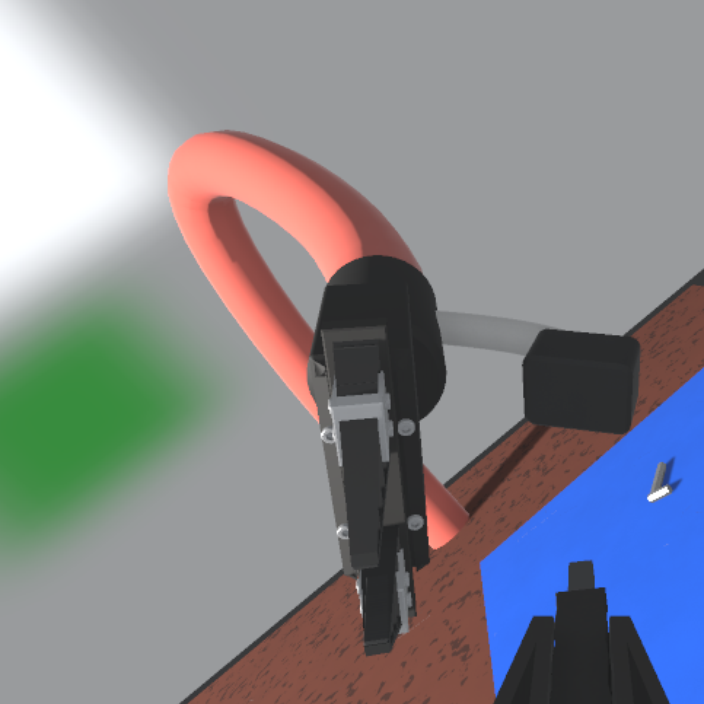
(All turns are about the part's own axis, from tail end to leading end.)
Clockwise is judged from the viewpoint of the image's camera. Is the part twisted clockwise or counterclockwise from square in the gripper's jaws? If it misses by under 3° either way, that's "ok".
counterclockwise
